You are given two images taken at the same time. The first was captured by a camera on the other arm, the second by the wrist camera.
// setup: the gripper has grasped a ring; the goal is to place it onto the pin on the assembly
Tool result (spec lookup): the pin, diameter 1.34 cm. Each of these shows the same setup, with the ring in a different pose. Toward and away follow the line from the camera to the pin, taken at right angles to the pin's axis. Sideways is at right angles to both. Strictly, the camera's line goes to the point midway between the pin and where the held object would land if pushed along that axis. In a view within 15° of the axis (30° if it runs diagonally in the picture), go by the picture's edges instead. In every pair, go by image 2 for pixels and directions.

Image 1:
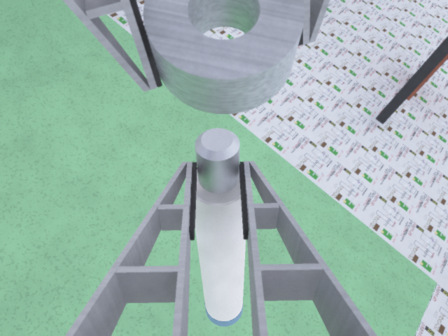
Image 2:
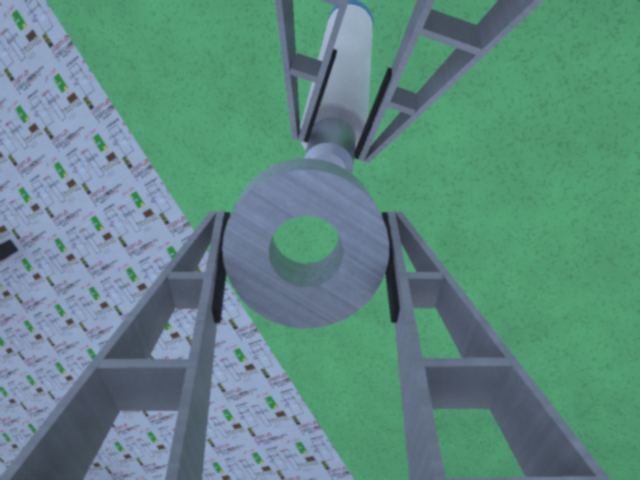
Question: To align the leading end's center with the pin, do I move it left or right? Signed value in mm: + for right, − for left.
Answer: 2.6
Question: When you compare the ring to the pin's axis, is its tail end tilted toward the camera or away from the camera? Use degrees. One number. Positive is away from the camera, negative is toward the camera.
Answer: -21
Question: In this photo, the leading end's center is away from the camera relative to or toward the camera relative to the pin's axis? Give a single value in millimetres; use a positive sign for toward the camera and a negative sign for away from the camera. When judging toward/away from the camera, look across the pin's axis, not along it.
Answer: 0.6
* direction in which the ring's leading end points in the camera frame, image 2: [-0.02, -0.28, 0.96]
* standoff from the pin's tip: 29.7 mm

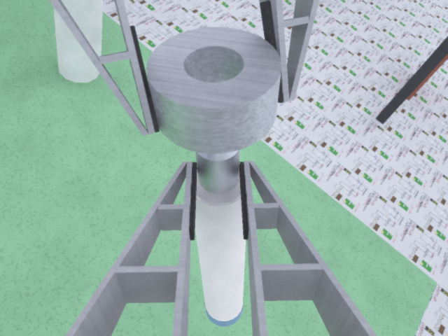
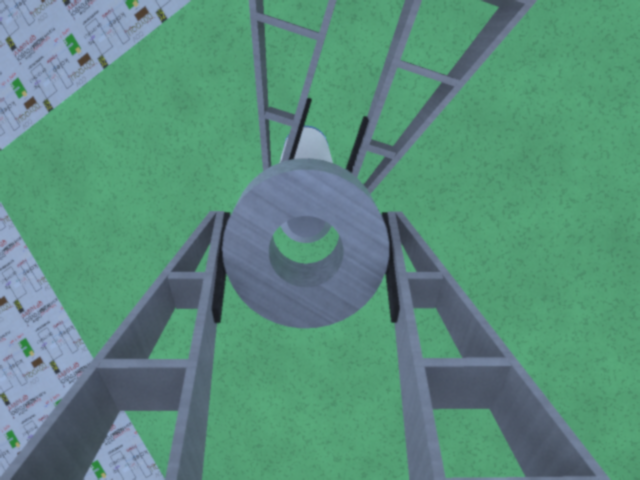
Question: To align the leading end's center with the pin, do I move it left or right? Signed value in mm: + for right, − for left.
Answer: 0.0
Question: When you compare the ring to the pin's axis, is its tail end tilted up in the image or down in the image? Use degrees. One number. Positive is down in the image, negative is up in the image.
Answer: 0
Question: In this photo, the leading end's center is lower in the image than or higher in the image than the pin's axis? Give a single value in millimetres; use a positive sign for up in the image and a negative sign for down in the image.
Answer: 0.0
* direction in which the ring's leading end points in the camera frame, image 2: [-0.02, -0.28, 0.96]
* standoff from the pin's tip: 11.6 mm

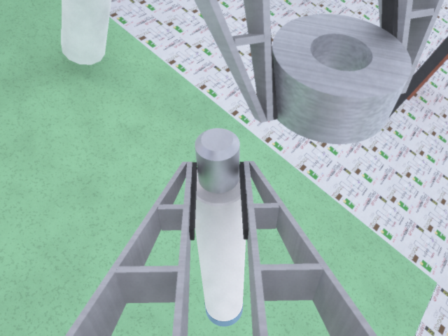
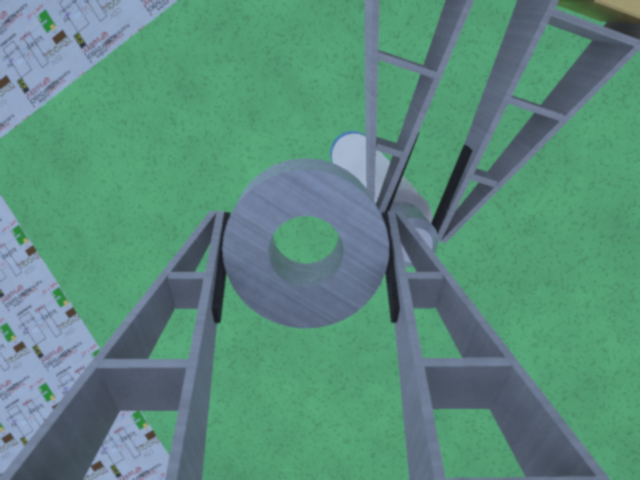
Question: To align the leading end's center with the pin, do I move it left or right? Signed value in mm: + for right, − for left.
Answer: 22.1
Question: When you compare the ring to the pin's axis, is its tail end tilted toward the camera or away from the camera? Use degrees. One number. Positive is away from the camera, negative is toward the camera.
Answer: -3
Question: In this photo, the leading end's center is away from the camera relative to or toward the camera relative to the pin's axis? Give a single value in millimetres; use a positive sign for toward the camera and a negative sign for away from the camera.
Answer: 19.7
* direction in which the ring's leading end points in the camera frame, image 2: [-0.02, -0.28, 0.96]
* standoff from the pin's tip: 14.4 mm
